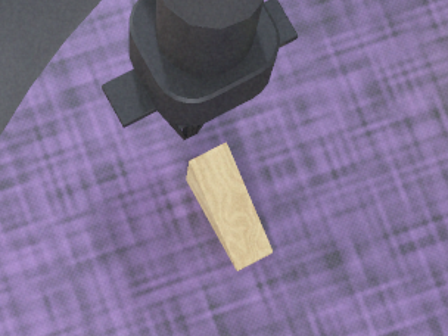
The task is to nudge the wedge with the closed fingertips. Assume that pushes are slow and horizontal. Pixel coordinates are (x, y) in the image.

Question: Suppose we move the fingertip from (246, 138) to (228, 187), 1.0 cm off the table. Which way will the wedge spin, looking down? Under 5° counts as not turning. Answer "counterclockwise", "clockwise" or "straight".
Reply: counterclockwise
